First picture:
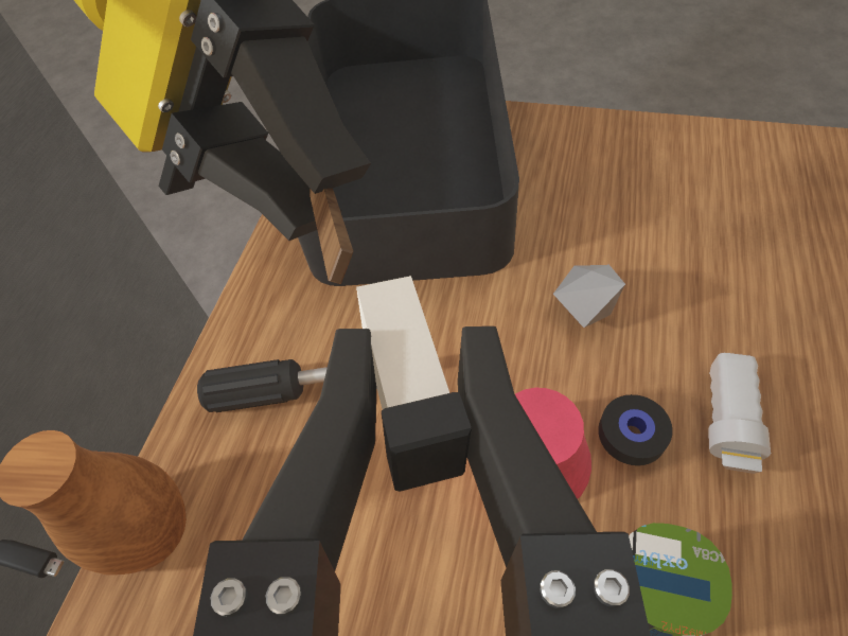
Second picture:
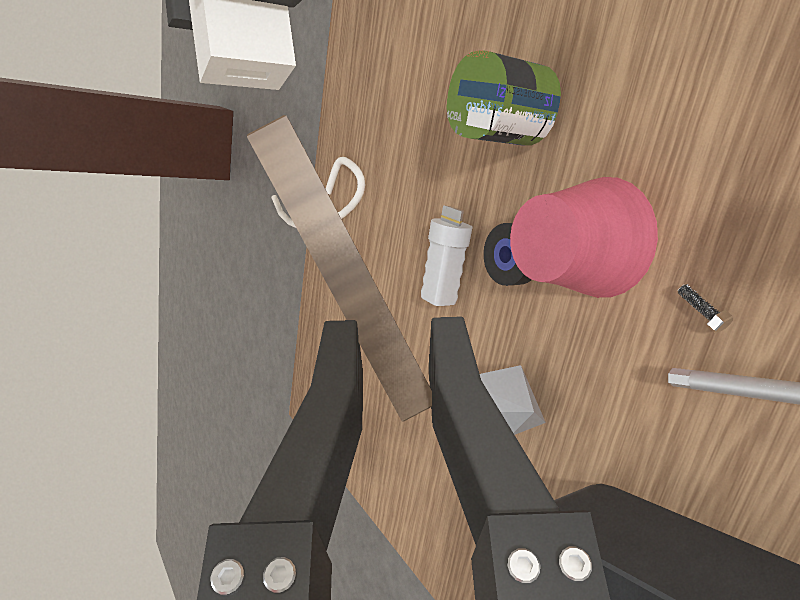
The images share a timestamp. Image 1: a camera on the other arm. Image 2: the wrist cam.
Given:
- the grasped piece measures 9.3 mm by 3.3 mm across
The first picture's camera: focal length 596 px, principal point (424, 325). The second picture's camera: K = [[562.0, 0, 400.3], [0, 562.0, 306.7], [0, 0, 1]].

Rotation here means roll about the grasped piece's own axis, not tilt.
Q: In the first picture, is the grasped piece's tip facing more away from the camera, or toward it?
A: Toward

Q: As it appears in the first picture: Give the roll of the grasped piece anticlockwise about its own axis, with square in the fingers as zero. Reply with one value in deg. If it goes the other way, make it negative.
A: +4

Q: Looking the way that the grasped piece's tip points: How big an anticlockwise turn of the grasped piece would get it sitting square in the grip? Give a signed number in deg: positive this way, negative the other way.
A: +4

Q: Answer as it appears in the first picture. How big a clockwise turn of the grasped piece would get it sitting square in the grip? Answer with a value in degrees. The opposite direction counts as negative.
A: +4

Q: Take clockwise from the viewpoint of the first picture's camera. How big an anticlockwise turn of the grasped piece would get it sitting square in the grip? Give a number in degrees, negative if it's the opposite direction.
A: -4
